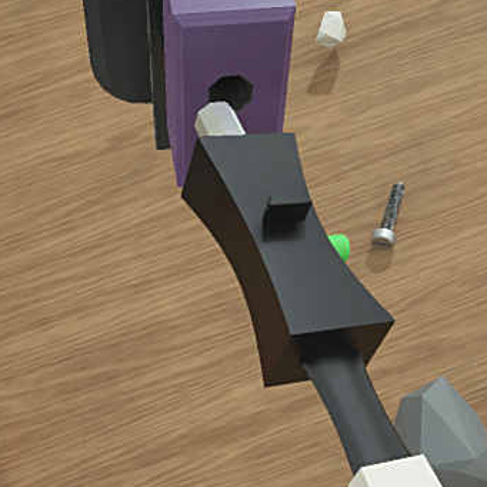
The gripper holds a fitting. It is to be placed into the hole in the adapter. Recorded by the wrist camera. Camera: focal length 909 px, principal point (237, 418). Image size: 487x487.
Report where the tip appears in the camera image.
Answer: (213, 117)
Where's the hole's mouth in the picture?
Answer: (230, 94)
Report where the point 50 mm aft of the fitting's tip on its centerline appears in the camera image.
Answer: (349, 395)
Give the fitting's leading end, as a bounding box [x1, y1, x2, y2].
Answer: [194, 101, 232, 133]
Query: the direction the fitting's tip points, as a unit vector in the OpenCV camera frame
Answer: [-0.34, -0.83, 0.45]
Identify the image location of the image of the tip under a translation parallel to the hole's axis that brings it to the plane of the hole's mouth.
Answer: (206, 79)
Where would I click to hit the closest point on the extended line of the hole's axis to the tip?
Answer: (238, 132)
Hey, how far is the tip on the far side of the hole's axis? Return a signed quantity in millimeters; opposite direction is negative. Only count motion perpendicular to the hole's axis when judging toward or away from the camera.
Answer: -3.8
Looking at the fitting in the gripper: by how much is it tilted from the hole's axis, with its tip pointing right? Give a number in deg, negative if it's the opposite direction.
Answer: -11
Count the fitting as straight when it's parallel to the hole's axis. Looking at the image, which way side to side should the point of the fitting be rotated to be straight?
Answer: Right
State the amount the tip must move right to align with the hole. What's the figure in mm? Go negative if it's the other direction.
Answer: 3.2
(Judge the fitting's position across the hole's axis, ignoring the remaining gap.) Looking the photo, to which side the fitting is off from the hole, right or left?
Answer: Left
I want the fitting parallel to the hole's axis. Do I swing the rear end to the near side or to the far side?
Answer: Near side
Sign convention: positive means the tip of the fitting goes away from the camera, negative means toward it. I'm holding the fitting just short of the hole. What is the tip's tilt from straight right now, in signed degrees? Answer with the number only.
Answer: -2
